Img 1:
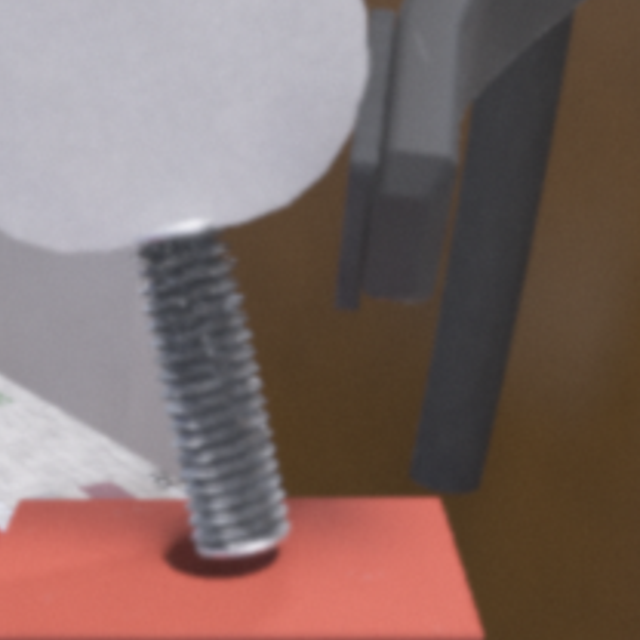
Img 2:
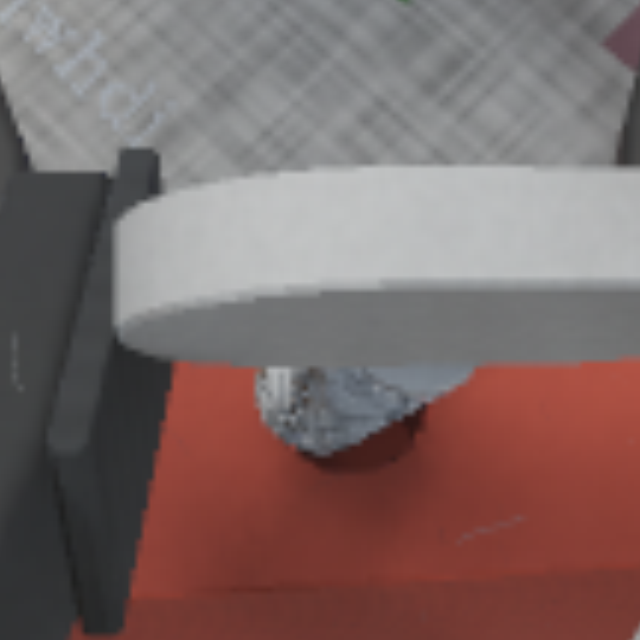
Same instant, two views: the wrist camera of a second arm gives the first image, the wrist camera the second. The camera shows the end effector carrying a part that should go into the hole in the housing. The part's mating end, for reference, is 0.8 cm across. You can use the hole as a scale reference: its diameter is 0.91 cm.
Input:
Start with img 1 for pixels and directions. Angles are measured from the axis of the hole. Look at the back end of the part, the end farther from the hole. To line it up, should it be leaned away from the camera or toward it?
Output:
Toward it
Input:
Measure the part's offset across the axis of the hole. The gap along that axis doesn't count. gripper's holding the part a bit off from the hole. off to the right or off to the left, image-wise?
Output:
to the right
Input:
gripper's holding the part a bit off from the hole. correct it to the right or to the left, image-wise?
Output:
to the left
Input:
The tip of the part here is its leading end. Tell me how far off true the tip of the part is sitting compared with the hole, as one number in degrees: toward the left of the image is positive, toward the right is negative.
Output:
-11°
